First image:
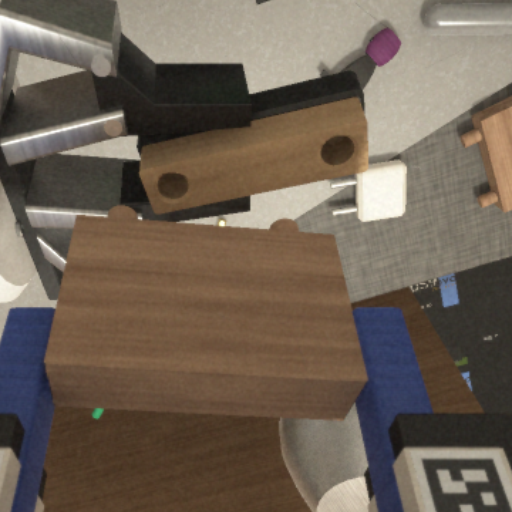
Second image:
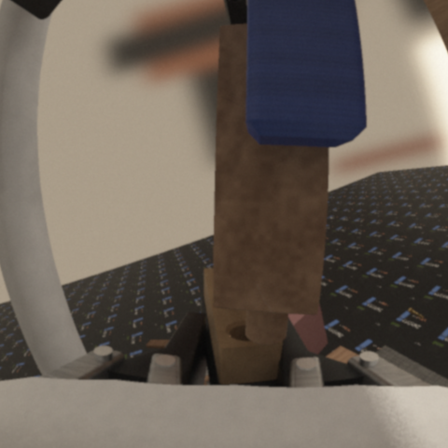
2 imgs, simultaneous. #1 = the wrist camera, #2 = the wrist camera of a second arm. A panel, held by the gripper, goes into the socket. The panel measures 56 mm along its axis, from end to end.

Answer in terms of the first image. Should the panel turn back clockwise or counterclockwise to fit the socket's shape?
counterclockwise

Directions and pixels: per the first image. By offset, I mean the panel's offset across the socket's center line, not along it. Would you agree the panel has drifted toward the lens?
No

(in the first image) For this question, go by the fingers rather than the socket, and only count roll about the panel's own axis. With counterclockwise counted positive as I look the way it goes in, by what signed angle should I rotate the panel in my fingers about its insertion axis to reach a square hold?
6°

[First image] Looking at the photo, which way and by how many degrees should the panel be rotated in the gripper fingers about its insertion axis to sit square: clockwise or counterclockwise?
counterclockwise, 6°

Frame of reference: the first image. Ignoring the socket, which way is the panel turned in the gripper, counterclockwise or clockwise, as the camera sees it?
It's turned clockwise in the gripper.

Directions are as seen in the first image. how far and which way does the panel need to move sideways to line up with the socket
13.9 mm right
